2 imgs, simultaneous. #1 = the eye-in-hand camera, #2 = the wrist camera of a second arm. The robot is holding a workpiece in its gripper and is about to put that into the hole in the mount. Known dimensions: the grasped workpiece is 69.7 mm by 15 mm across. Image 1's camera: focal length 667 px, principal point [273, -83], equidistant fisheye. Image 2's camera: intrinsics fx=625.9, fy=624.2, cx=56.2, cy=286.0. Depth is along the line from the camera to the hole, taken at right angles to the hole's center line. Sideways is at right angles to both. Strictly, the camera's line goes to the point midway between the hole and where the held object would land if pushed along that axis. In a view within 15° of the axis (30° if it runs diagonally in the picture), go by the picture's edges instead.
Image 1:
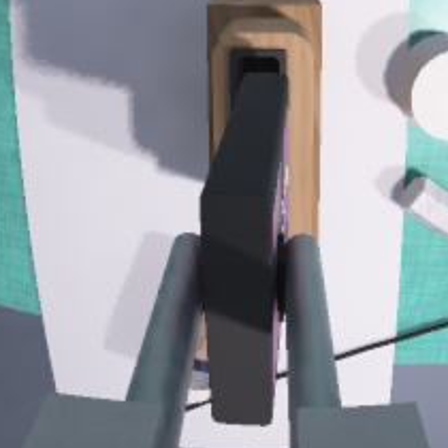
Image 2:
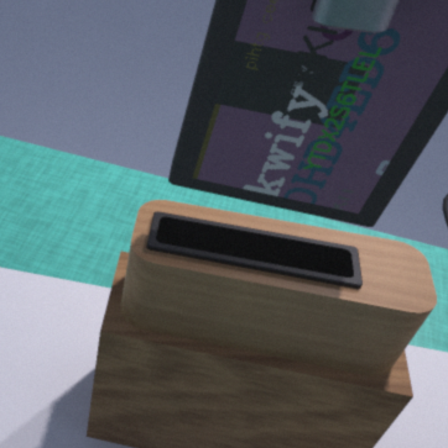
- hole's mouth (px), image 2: [253, 245]
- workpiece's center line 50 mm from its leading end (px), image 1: [253, 239]
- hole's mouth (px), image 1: [258, 146]
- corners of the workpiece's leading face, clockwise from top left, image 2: [172, 158], [371, 200], [374, 229], [167, 184]
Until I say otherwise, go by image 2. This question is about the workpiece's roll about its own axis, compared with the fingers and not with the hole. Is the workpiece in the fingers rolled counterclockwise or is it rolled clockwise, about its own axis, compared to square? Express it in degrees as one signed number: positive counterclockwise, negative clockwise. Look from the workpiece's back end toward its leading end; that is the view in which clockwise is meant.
0
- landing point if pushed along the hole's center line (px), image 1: [267, 146]
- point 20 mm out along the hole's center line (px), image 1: [257, 165]
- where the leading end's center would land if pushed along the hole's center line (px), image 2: [253, 240]
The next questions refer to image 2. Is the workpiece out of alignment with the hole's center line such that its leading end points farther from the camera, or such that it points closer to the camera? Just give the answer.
farther
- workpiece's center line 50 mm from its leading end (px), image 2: [328, 59]
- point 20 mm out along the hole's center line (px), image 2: [268, 203]
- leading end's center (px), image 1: [266, 167]
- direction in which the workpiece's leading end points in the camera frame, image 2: [-0.07, 0.64, 0.77]
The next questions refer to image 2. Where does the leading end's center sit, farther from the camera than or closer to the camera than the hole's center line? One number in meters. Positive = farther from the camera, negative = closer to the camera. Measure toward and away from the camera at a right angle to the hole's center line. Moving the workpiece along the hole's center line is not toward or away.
0.0031
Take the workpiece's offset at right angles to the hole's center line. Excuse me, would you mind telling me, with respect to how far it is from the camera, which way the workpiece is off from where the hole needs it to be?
Too far from the camera
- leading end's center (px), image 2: [269, 192]
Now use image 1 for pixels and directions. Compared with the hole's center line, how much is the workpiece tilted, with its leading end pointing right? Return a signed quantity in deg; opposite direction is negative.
3
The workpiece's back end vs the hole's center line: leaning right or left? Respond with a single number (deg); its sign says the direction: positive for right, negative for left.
-3
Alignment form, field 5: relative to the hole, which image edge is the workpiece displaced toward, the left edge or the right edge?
Right edge
